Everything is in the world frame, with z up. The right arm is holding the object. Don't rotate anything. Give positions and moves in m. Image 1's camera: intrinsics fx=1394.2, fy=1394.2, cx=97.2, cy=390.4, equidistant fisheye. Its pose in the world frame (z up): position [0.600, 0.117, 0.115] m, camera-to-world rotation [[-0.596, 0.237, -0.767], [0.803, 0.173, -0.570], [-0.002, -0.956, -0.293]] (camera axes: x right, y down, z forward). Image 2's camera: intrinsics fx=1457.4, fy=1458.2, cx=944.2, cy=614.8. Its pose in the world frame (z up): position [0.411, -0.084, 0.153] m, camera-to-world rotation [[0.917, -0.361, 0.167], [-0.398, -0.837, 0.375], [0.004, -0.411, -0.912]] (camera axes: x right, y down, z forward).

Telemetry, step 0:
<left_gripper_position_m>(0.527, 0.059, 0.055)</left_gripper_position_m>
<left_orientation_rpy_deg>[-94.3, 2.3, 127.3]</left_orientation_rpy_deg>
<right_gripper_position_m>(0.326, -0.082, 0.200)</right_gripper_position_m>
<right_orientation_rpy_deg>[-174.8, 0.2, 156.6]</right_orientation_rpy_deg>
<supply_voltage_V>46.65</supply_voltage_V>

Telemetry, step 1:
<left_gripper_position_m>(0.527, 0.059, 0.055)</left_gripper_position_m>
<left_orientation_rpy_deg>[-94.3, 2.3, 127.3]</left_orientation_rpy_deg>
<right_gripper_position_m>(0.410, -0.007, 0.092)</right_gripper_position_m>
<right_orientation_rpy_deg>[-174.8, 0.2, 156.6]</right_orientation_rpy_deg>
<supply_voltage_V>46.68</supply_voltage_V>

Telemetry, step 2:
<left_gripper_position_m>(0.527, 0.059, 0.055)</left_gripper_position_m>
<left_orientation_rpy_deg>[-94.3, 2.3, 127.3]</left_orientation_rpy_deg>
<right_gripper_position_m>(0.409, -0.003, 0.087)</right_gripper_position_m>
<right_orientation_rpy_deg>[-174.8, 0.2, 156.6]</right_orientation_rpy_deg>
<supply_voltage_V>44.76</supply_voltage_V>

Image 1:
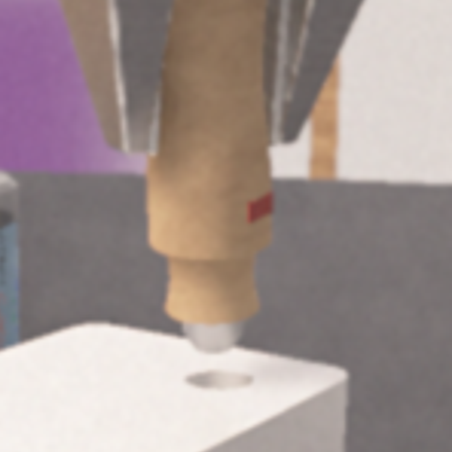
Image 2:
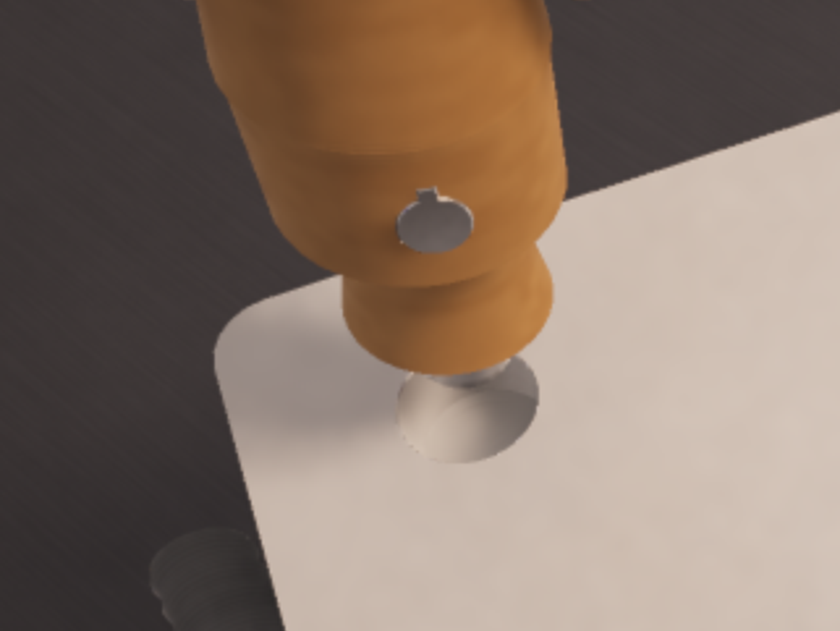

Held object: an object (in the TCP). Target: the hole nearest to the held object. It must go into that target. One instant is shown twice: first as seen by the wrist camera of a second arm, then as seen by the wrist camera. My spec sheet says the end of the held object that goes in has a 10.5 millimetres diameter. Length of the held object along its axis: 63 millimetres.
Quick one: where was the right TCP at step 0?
(0.326, -0.082, 0.200)
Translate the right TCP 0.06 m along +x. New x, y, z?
(0.469, -0.003, 0.087)
